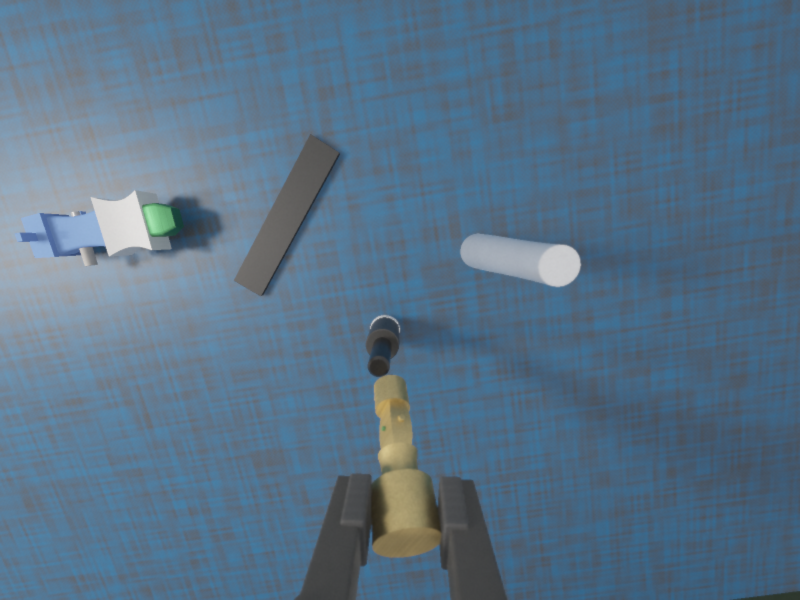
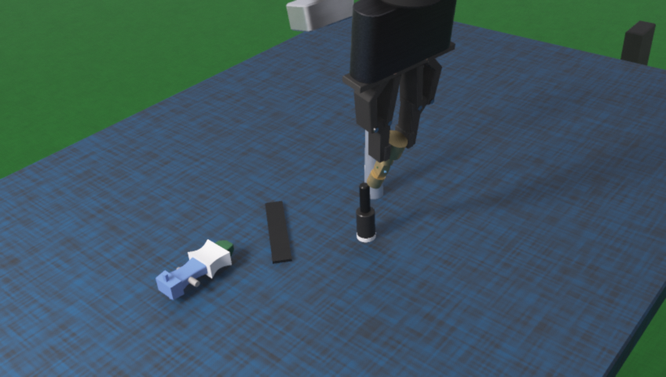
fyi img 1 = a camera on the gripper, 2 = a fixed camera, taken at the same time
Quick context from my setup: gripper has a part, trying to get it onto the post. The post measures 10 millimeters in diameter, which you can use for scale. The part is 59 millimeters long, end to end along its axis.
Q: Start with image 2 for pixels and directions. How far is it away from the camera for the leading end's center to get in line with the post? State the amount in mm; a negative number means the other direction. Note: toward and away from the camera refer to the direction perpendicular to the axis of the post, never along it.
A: 1.9

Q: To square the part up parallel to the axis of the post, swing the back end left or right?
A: left

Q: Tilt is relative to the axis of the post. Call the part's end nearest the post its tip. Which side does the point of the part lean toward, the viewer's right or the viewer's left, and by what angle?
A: The viewer's left, 20°

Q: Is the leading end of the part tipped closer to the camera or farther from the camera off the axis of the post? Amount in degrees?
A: farther, 13°
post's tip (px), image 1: (378, 367)
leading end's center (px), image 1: (390, 385)
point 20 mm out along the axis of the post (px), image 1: (374, 388)
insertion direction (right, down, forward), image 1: [0.00, -0.19, 0.98]
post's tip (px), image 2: (364, 184)
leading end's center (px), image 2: (373, 183)
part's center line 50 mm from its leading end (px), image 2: (392, 145)
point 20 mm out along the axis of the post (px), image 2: (363, 166)
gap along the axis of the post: 2.9 mm
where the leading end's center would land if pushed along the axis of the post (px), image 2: (373, 185)
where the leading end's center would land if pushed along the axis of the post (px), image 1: (390, 382)

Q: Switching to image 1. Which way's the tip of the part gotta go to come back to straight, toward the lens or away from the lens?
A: Away

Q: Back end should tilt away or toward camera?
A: toward
